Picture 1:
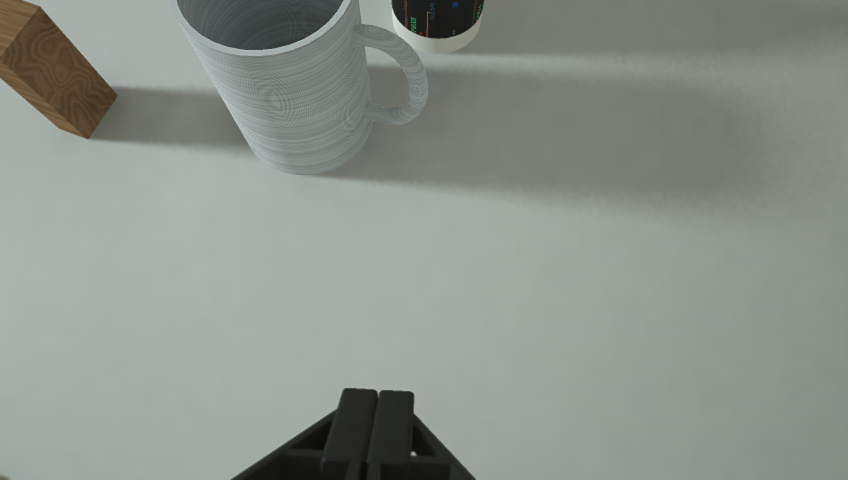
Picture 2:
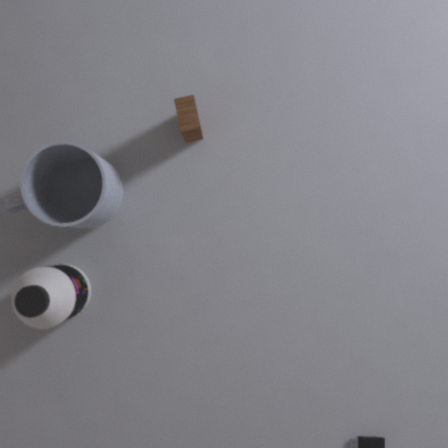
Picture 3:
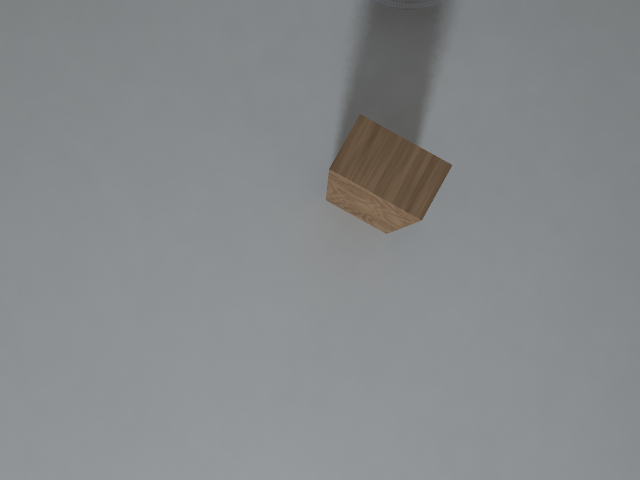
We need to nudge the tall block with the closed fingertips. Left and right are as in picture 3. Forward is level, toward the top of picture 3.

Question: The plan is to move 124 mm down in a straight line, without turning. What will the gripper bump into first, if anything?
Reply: Nothing
